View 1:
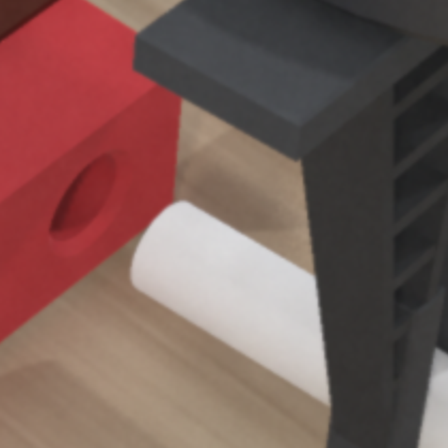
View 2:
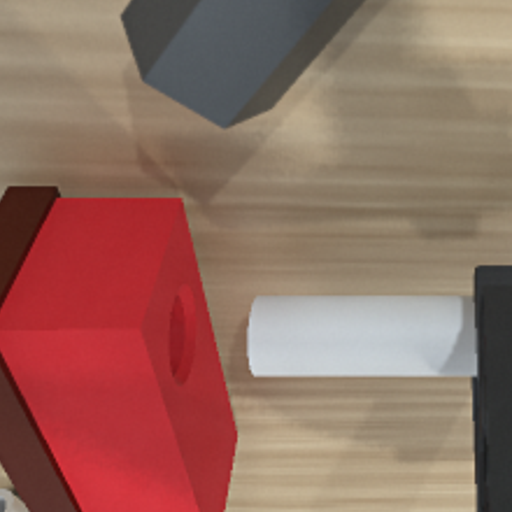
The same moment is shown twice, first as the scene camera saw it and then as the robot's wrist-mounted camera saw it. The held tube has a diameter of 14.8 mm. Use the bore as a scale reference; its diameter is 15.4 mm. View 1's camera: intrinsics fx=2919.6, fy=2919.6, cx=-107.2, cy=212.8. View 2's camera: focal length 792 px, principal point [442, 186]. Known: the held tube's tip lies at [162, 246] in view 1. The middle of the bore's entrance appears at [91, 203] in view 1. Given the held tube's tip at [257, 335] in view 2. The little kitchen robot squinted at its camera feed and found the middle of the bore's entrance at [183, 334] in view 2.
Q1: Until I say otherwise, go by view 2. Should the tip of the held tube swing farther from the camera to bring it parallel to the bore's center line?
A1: No

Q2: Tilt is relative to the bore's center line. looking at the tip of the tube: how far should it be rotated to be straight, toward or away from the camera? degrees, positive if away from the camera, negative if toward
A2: -3.0°

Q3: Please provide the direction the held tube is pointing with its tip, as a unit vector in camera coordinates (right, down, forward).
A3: [-1.00, 0.00, 0.00]

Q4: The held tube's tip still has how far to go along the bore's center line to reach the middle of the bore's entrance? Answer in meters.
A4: 0.0139 m

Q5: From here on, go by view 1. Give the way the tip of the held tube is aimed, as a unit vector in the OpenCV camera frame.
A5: [-0.73, -0.46, 0.50]

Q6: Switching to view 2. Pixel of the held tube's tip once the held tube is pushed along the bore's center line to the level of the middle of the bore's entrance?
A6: [182, 336]

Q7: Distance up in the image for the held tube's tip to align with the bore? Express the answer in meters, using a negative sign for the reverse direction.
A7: 0.0003

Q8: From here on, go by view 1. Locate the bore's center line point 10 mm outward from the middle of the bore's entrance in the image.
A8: [141, 237]

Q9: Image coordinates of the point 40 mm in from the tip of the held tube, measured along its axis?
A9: [383, 377]

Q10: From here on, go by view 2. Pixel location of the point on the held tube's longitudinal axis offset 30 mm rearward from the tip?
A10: [417, 335]

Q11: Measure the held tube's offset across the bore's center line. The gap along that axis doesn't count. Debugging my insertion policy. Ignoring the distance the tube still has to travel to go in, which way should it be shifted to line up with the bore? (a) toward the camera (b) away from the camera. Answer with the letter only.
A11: b

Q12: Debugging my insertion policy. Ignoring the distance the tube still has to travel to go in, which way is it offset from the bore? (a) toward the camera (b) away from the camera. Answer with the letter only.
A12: a

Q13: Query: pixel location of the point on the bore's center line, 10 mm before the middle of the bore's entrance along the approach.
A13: [237, 333]

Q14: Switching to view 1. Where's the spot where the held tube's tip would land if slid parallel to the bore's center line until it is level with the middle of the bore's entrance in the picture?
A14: [93, 198]

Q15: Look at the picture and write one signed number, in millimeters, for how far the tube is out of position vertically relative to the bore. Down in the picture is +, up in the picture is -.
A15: -0.8 mm

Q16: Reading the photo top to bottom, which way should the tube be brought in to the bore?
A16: Toward the bottom
